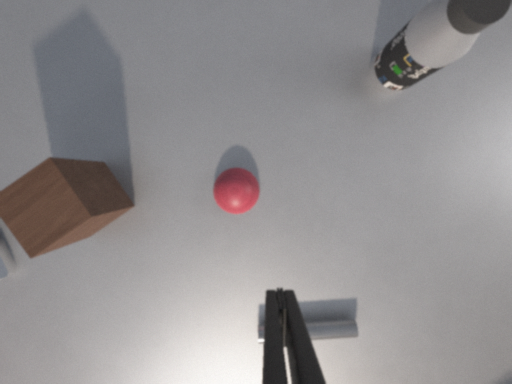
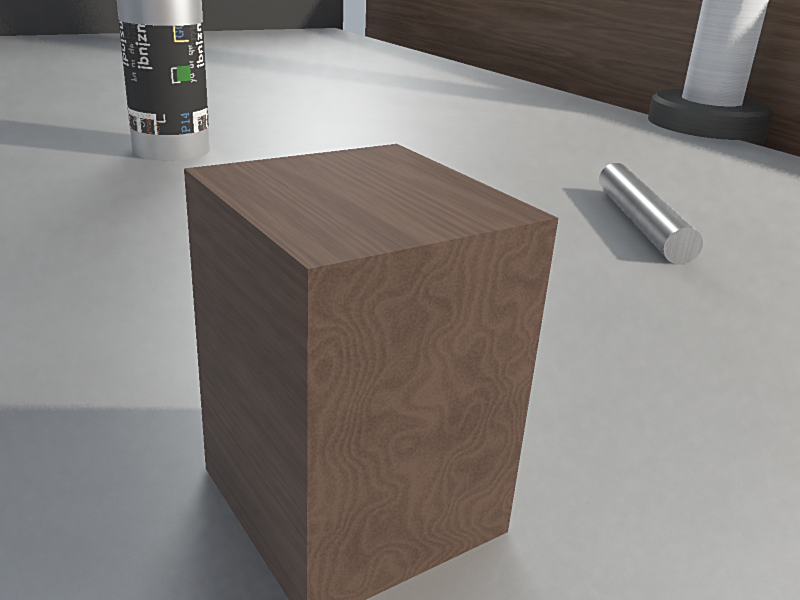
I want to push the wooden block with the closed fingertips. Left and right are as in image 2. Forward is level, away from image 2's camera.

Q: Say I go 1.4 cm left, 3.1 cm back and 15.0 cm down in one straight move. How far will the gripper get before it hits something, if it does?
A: All the way
